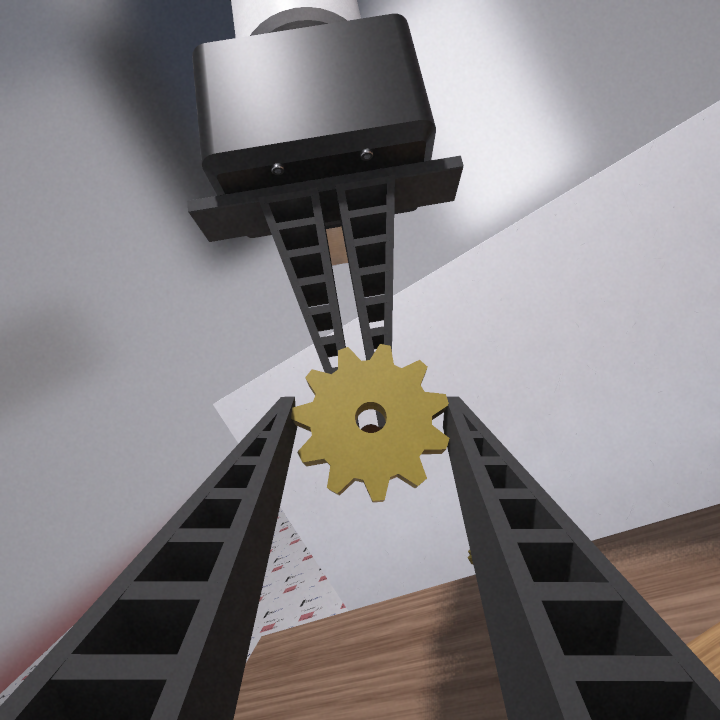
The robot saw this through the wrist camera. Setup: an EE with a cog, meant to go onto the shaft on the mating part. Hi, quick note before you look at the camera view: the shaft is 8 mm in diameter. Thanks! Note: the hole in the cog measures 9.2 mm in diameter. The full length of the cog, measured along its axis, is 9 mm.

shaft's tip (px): (370, 436)
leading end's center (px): (370, 423)
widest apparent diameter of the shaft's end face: 18 px
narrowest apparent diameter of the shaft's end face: 18 px
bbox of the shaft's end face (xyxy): [361, 427, 379, 445]
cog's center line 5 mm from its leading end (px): (370, 420)
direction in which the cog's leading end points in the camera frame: [0.01, 0.35, 0.93]
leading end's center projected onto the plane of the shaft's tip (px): (370, 424)
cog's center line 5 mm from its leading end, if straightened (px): (370, 423)
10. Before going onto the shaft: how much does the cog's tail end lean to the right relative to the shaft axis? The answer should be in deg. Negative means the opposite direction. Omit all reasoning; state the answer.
0
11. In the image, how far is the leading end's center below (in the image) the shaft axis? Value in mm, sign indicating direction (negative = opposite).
-3.8
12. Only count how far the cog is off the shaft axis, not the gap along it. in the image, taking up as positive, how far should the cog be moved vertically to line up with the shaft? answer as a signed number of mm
-3.8 mm
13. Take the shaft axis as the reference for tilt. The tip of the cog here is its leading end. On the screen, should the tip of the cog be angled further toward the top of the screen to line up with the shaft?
Yes
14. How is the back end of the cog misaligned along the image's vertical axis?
Tilted up
